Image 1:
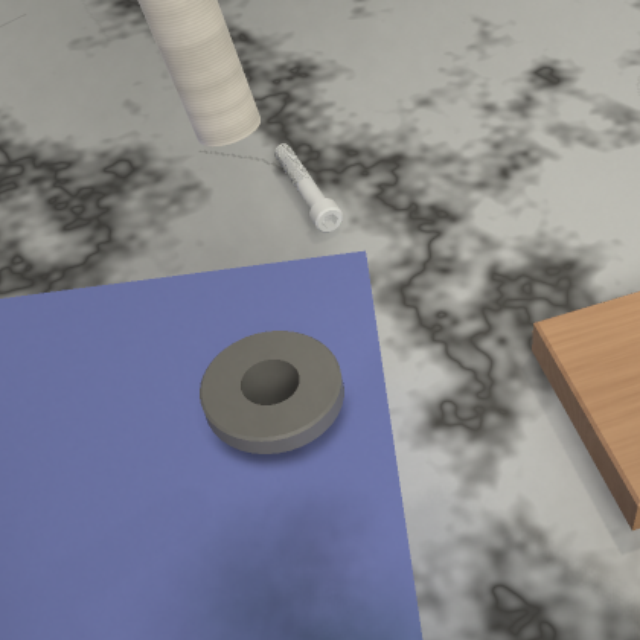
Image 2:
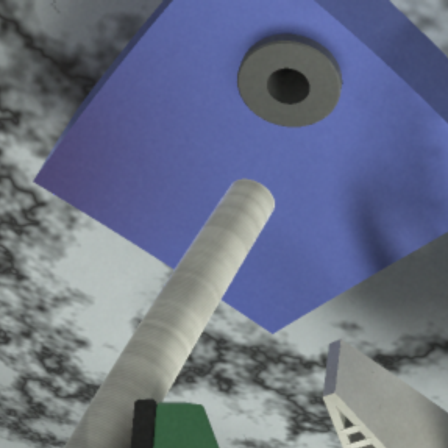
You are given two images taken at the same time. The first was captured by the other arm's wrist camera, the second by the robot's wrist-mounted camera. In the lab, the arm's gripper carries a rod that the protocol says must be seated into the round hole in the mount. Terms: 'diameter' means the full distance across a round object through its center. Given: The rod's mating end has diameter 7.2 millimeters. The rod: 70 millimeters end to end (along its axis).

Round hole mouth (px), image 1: [270, 381]
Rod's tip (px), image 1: [228, 128]
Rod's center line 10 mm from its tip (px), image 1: [192, 37]
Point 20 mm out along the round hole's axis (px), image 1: [239, 278]
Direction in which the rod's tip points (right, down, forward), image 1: [0.20, 0.66, 0.72]
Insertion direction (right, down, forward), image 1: [0.04, 0.57, 0.82]
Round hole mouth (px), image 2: [288, 86]
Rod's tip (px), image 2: [251, 198]
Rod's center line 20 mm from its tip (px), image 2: [192, 293]
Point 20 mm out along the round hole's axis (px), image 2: [272, 144]
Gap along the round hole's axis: 39.3 mm
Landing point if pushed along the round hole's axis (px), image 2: [288, 69]
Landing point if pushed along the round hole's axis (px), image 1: [290, 364]
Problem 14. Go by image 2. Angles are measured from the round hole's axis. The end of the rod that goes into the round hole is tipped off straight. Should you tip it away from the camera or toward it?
away
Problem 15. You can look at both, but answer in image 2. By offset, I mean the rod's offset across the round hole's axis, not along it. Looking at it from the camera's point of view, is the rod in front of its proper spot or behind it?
front
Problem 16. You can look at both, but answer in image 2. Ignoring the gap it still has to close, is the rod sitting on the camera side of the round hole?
Yes
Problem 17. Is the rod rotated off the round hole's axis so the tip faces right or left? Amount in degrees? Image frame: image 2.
Right, 12°
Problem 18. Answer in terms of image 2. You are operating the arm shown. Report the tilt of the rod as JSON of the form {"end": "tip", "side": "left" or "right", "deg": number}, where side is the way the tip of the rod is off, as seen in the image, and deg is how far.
{"end": "tip", "side": "right", "deg": 12}
